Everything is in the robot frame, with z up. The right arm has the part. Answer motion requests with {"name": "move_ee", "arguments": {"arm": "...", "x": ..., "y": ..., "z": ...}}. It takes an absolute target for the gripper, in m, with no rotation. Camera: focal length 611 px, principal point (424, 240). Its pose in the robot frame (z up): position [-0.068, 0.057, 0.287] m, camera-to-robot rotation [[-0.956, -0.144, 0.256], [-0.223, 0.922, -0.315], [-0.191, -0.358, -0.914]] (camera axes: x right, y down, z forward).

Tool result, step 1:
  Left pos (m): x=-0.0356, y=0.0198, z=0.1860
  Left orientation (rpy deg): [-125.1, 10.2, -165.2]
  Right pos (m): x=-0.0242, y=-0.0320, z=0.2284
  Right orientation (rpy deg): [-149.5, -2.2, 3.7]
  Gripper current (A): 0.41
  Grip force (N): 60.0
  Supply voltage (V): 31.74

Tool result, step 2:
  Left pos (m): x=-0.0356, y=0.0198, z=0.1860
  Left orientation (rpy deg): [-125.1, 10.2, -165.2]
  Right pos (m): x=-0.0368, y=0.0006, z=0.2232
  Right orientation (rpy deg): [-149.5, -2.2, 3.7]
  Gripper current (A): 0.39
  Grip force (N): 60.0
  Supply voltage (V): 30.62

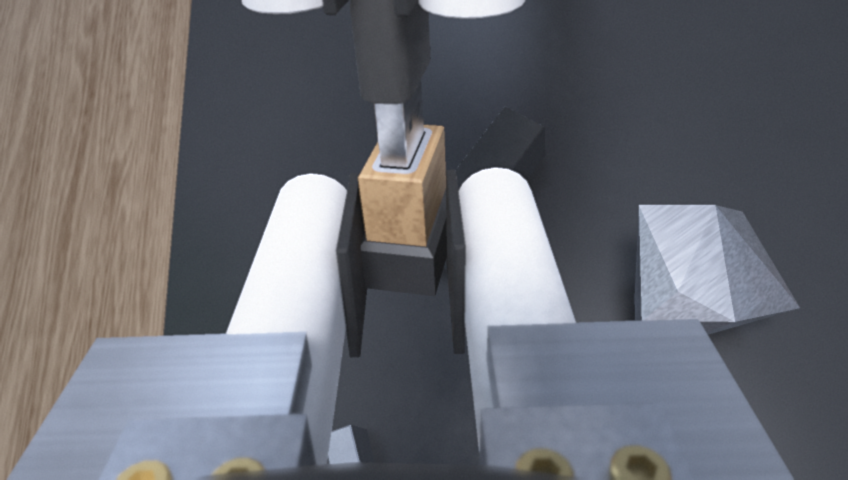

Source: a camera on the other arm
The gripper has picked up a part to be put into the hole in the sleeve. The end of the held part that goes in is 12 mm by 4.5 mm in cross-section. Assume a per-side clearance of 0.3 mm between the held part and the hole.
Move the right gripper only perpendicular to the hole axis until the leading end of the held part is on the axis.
{"name": "move_ee", "arguments": {"arm": "right", "x": -0.0368, "y": 0.0006, "z": 0.2232}}
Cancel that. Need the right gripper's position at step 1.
x=-0.0242, y=-0.0320, z=0.2284
